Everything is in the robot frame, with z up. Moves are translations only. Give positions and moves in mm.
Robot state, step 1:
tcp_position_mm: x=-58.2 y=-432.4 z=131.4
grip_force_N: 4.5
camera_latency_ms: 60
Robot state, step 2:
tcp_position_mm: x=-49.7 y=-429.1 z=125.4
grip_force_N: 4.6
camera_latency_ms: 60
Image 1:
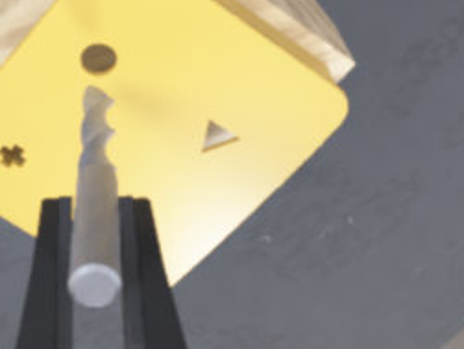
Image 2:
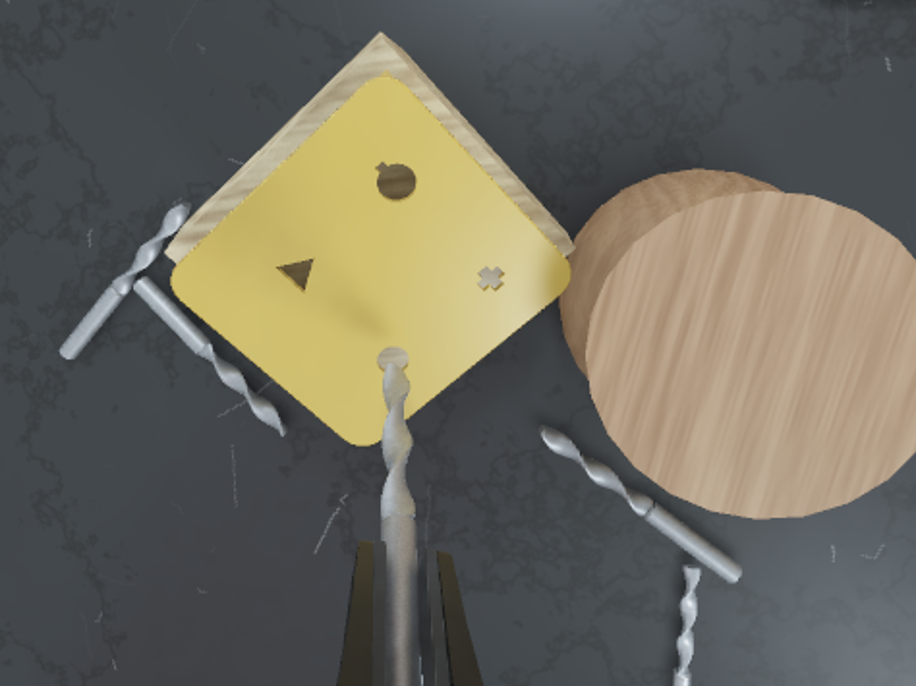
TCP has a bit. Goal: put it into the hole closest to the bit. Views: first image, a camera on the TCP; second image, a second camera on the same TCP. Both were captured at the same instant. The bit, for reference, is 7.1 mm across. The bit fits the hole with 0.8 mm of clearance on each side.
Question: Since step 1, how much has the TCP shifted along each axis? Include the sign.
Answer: x=8.5 y=3.3 z=-6.0
